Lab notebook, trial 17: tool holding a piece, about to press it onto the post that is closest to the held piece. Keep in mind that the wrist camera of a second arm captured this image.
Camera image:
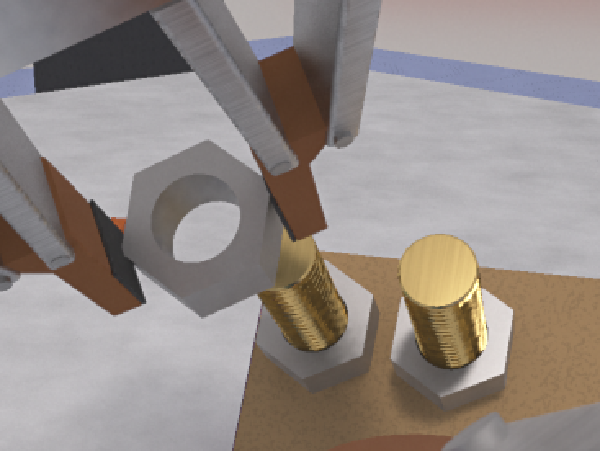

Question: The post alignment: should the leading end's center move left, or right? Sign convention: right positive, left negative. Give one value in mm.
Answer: 13

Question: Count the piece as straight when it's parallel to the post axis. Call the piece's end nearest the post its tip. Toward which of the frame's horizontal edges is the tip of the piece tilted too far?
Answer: Toward the top edge

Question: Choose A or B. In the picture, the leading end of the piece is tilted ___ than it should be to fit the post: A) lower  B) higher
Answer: B

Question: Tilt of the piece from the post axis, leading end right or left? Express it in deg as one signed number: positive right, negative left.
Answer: 0

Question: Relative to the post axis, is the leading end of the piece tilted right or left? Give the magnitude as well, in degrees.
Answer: 0 deg

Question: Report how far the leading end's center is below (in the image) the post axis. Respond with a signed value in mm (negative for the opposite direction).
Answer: 4

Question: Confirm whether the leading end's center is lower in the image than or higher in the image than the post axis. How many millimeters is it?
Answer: lower, 4 mm
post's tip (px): (276, 253)
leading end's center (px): (214, 242)
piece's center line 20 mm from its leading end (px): (195, 218)
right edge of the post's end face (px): (312, 250)
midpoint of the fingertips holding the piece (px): (206, 238)
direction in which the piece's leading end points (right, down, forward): [0.22, 0.16, 0.96]
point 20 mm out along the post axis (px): (262, 227)
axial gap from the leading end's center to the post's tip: 23 mm
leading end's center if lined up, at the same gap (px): (260, 224)
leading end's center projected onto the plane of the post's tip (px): (234, 271)
